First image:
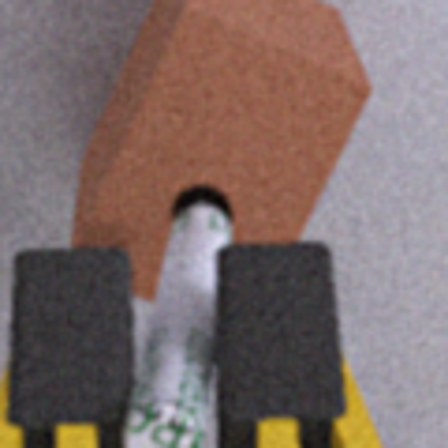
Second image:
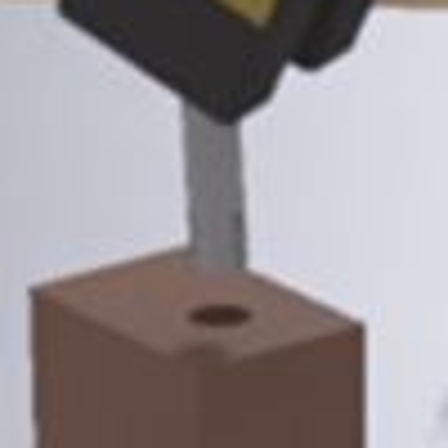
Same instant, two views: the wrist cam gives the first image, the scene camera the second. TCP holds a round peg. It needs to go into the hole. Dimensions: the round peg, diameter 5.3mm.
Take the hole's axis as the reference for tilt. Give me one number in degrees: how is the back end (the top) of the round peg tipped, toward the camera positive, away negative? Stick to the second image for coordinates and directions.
+4°
